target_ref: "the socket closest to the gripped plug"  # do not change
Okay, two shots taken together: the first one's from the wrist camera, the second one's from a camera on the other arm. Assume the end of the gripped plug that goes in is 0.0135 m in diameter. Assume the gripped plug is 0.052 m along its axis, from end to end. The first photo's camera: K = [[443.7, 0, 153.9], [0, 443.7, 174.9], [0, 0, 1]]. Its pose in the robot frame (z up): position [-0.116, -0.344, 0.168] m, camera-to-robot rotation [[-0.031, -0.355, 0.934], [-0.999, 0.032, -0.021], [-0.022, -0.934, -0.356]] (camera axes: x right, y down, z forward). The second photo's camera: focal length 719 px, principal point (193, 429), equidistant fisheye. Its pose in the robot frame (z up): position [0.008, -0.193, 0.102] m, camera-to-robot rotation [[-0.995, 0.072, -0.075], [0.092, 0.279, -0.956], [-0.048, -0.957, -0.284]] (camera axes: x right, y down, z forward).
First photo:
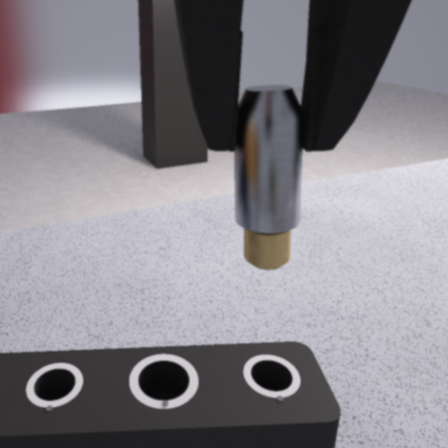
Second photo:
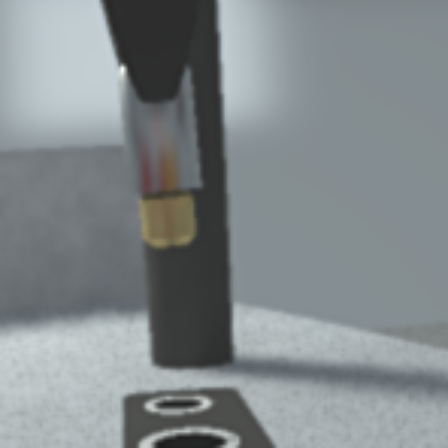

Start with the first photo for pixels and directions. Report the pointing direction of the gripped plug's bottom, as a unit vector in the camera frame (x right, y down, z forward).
[0.07, 0.95, 0.31]
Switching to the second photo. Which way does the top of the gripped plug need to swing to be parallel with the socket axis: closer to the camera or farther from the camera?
Farther
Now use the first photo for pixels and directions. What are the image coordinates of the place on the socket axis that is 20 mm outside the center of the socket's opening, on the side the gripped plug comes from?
(276, 326)
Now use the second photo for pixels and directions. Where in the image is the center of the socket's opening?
(178, 404)
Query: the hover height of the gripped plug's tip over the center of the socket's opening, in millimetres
43.9 mm
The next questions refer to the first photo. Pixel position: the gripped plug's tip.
(266, 262)
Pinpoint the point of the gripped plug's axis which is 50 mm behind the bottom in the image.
(268, 93)
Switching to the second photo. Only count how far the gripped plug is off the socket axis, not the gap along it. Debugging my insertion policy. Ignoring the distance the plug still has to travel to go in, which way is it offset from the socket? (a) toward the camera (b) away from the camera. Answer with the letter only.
a
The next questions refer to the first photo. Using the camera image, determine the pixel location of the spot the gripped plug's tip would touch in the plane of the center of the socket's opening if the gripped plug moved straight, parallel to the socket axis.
(257, 375)
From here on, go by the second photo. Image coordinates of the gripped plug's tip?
(170, 244)
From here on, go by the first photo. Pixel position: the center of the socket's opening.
(271, 375)
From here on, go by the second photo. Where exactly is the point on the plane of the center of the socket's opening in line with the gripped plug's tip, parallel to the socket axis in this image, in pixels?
(179, 408)
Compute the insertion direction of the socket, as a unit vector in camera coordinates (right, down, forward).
[0.05, 0.96, 0.28]
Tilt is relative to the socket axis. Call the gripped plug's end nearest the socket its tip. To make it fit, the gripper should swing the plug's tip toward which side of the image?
Left
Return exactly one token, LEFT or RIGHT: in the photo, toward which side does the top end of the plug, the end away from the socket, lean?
LEFT
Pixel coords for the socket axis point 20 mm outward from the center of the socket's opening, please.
(174, 332)
